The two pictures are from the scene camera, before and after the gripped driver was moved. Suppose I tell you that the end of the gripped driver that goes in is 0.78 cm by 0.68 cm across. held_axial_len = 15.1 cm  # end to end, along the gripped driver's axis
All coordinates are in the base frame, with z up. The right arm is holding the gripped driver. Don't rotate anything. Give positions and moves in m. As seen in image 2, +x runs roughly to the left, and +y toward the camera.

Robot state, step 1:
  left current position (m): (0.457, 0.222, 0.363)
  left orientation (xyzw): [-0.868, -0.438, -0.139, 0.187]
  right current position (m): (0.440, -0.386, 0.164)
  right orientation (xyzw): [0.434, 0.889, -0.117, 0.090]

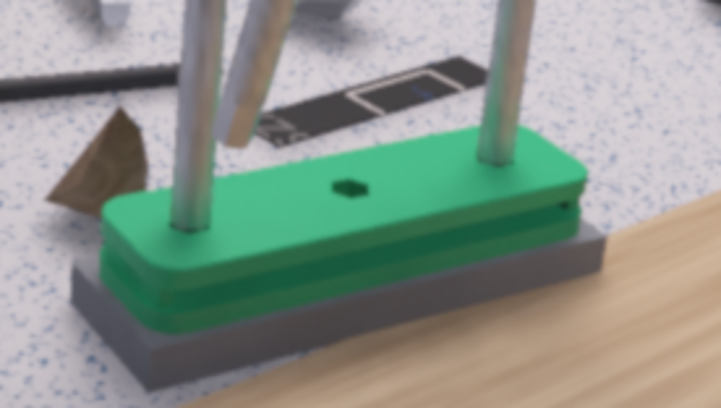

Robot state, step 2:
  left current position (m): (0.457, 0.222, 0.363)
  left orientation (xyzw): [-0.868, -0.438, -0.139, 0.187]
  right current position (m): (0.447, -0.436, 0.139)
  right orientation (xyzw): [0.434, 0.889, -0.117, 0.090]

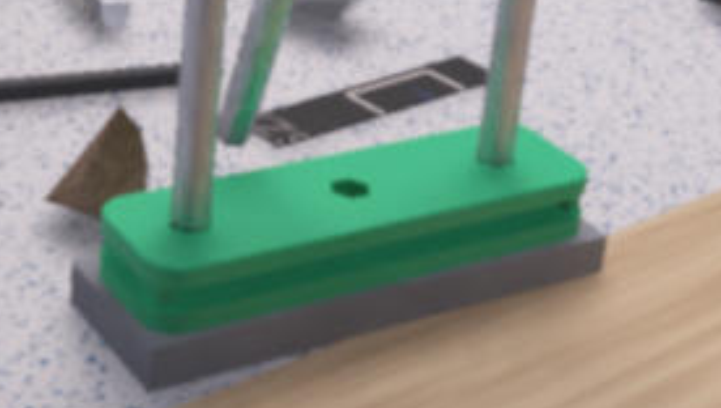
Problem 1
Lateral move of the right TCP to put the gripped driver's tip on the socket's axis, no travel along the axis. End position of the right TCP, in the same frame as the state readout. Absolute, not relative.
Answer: (0.421, -0.423, 0.139)

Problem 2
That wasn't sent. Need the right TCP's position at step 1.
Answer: (0.440, -0.386, 0.164)
